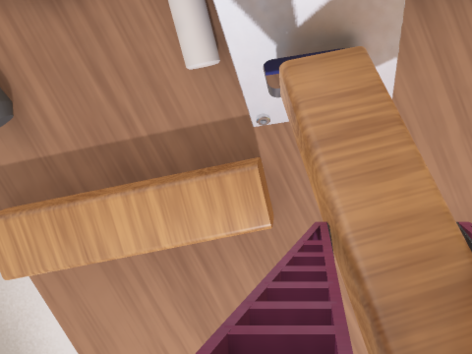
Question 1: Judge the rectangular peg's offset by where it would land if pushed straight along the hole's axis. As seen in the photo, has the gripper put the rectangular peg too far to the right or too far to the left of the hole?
It has put it too far to the right.

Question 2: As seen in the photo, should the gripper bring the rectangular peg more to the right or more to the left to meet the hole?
It should bring it more to the left.

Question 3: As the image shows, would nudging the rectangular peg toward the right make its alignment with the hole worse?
Yes

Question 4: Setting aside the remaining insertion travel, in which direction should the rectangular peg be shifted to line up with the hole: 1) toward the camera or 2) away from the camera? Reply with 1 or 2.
2

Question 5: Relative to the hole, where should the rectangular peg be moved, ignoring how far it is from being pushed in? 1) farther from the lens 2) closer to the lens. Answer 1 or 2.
1

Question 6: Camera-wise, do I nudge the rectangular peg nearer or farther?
farther

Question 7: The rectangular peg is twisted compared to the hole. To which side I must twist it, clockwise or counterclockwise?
Counterclockwise

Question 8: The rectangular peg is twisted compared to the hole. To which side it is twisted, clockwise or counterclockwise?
Clockwise

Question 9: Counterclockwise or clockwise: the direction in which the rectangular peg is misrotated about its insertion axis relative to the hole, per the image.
clockwise

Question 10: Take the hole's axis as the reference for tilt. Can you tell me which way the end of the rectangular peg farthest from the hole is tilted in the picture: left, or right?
Right

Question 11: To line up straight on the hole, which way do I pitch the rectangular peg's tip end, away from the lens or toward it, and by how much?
Away from the lens, 2°

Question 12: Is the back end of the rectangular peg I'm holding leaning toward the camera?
No.

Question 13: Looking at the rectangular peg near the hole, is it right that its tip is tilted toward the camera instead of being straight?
Yes
